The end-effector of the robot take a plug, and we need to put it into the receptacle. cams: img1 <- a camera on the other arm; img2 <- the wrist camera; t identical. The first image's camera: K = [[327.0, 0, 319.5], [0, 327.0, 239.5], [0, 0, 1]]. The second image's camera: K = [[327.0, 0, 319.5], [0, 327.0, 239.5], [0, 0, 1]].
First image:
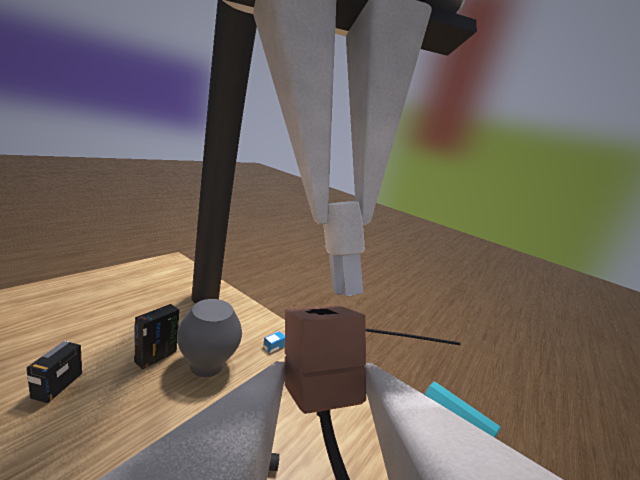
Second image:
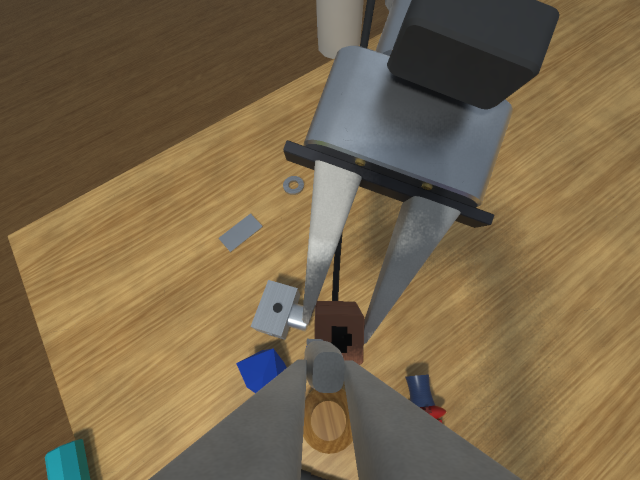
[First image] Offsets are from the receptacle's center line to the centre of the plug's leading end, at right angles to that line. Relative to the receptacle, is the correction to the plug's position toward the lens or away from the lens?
Toward the lens
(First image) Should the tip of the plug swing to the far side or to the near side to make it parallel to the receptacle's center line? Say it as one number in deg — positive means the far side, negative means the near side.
-13
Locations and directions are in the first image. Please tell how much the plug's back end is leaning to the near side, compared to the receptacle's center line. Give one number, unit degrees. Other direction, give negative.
13
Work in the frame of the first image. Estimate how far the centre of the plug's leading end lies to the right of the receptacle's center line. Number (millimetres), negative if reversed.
9.3
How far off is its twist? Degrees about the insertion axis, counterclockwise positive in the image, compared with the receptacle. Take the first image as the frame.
-4
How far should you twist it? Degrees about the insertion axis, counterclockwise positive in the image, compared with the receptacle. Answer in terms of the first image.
+4
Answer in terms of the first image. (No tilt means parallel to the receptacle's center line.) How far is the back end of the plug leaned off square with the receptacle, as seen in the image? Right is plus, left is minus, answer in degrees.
-5°
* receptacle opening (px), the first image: [323, 311]
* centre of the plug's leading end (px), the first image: [348, 290]
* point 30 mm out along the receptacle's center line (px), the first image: [322, 225]
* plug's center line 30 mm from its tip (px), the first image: [341, 210]
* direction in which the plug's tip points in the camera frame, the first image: [0.10, 0.98, 0.16]
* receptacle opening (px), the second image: [339, 339]
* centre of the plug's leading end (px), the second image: [313, 352]
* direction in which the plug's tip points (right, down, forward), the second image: [-0.18, 0.13, 0.97]
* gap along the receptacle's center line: 6.4 mm
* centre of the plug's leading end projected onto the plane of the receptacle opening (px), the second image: [313, 347]
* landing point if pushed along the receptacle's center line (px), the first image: [348, 308]
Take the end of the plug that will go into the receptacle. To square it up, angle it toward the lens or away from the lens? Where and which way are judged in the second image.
Toward the lens
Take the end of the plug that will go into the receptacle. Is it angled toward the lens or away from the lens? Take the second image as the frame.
Away from the lens
